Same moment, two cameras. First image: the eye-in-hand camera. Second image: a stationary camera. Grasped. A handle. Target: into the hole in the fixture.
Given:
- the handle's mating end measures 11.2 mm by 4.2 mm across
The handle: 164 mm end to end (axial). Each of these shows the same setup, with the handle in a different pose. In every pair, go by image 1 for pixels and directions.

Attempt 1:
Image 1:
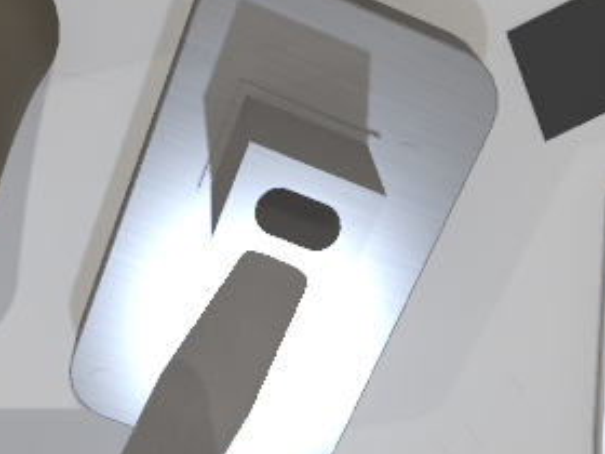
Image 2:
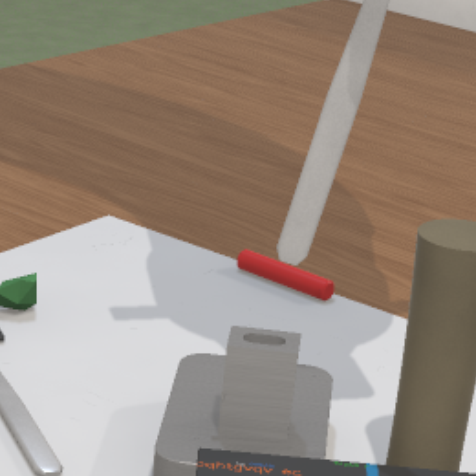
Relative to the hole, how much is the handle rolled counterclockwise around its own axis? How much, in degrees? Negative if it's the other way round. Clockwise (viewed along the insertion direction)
+1
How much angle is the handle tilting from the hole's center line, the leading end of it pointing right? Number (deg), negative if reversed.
+9
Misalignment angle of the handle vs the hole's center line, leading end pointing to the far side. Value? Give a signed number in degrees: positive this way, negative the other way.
+7
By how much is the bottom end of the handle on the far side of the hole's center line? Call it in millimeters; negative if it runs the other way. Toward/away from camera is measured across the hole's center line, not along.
-2.6
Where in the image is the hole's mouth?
(297, 219)

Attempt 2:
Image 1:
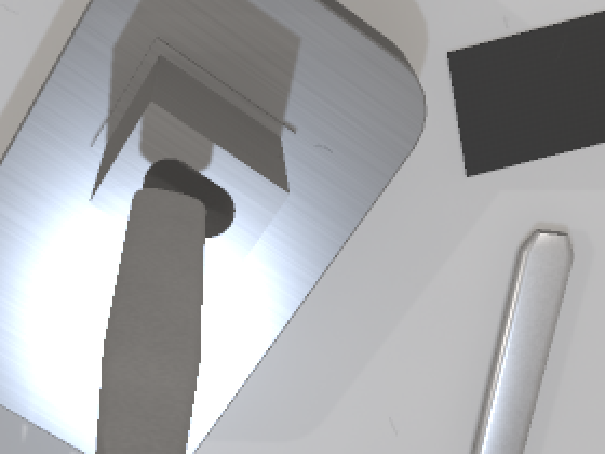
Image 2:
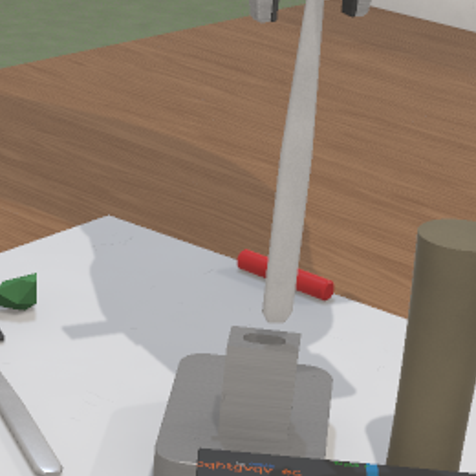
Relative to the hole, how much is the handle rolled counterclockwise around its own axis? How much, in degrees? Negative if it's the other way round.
+21
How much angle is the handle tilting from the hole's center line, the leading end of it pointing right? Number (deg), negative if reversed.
0
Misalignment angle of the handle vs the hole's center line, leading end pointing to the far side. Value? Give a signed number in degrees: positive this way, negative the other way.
0
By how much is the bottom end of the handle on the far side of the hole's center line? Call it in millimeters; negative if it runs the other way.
-1.7
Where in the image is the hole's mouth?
(189, 198)
